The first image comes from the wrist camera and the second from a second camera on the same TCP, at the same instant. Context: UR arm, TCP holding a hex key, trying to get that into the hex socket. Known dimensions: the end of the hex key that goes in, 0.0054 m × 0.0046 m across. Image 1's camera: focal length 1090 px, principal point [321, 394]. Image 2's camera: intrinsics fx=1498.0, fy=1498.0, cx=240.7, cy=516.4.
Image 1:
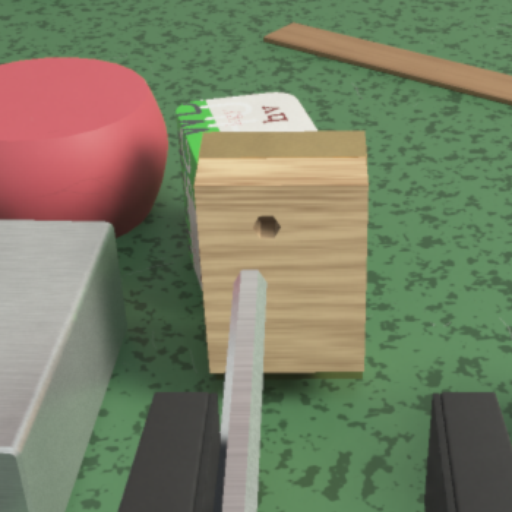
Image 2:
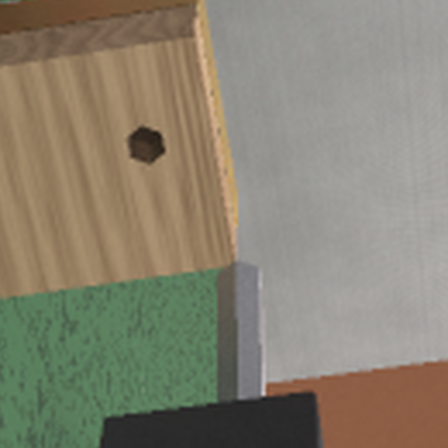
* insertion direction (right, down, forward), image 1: [-0.01, -0.61, 0.79]
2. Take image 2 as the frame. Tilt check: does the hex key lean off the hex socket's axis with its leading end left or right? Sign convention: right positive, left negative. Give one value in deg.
0
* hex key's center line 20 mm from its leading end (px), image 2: [241, 376]
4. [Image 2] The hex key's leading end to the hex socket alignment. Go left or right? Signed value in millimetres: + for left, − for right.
12.6
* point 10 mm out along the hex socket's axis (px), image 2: [142, 177]
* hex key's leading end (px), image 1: [250, 281]
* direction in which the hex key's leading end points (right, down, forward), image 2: [-0.01, -0.63, 0.78]
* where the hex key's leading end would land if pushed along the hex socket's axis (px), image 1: [260, 166]
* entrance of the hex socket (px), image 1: [266, 227]
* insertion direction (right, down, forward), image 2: [0.00, -0.62, 0.78]
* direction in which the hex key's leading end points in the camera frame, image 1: [-0.02, -0.61, 0.79]
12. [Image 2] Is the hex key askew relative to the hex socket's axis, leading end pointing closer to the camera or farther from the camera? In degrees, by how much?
closer, 1°
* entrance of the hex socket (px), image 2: [145, 145]
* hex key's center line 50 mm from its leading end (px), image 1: [236, 491]
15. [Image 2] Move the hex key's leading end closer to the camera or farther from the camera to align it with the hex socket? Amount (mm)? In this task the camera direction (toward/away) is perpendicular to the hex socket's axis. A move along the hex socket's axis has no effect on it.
farther, 3.7 mm
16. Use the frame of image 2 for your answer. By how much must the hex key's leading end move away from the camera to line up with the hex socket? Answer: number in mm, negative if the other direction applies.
3.7
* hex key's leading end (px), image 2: [240, 278]
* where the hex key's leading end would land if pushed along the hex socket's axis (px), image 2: [240, 126]
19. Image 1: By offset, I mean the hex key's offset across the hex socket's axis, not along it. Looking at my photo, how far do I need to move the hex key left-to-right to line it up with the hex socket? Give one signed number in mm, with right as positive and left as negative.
+2.1 mm
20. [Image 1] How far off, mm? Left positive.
2.1 mm
